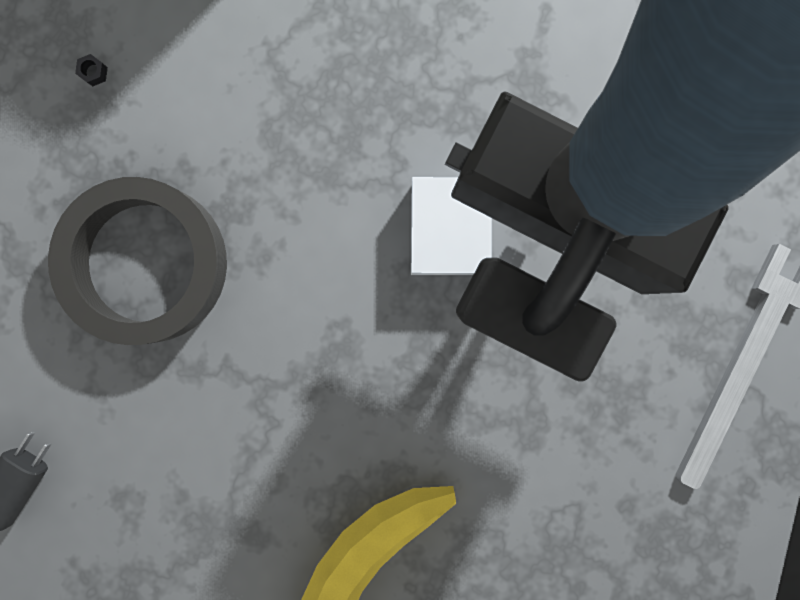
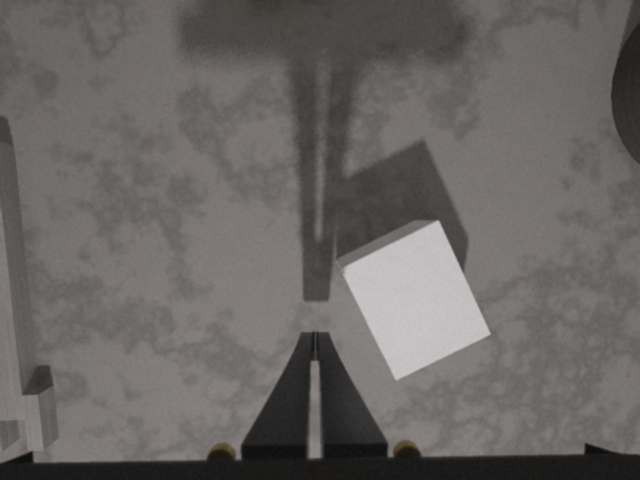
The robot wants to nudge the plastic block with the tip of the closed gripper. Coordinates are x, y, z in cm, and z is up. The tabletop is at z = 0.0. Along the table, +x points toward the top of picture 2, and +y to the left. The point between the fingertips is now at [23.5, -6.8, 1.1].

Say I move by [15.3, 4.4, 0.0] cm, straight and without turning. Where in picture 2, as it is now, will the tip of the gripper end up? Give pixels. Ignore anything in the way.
[220, 19]

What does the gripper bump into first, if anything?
Nothing
